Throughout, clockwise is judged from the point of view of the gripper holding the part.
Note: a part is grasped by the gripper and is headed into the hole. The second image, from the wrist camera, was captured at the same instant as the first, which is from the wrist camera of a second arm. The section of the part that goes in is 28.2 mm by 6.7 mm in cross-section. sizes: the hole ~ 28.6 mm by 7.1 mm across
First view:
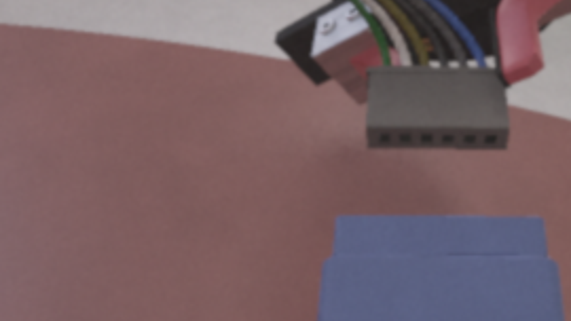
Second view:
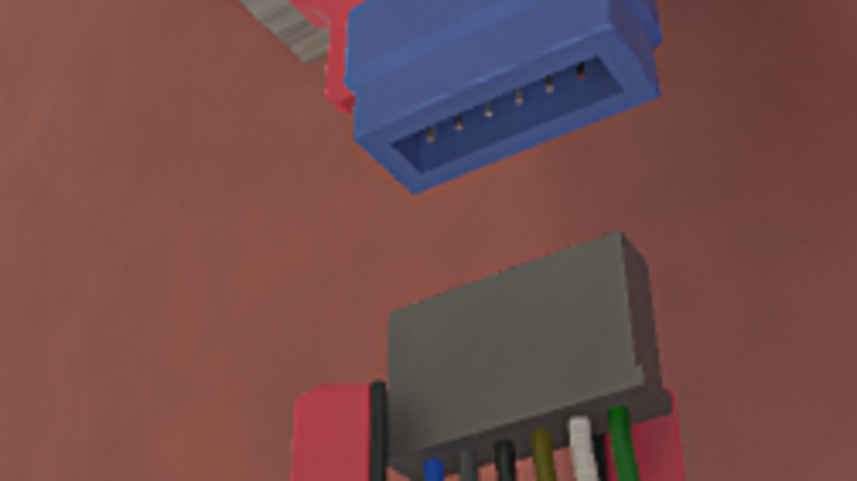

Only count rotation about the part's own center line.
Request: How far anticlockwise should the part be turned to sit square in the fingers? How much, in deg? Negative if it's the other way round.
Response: -32
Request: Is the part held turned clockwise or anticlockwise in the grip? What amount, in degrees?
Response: 32° anticlockwise
